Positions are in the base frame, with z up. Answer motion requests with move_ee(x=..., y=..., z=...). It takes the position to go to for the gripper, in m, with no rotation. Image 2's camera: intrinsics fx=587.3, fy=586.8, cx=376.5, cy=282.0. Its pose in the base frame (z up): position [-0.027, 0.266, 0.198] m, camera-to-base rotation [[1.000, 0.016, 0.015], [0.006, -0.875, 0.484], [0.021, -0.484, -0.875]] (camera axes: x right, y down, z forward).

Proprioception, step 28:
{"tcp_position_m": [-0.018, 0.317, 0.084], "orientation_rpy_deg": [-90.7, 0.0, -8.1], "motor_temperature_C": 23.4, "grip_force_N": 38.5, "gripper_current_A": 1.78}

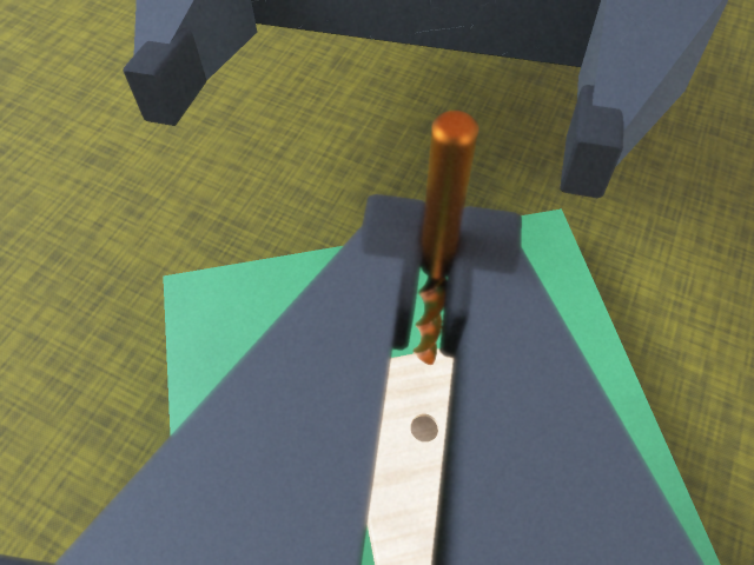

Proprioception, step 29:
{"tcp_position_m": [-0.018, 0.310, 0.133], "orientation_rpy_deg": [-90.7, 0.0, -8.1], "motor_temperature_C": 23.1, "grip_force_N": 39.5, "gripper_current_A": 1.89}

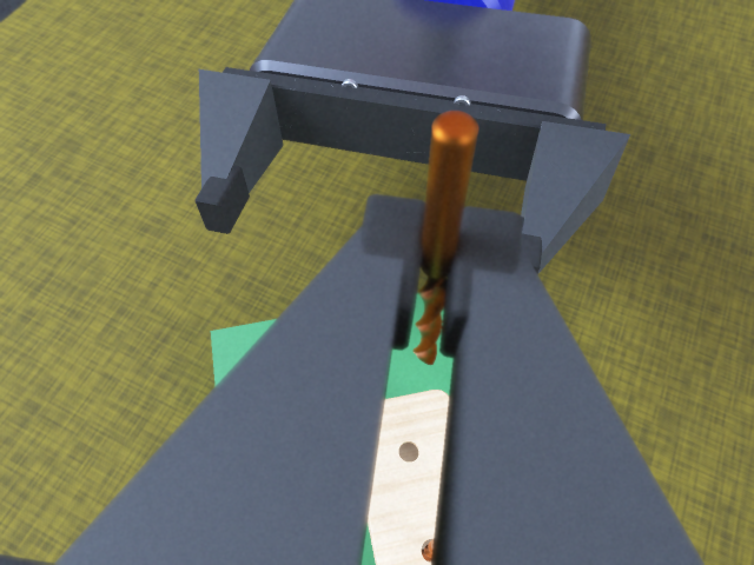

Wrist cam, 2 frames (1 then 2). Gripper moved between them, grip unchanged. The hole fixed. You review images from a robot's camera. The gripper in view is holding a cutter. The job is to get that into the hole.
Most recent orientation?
[-90.7, 0.0, -8.1]

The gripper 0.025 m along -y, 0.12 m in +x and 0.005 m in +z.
move_ee(x=0.102, y=0.285, z=0.138)
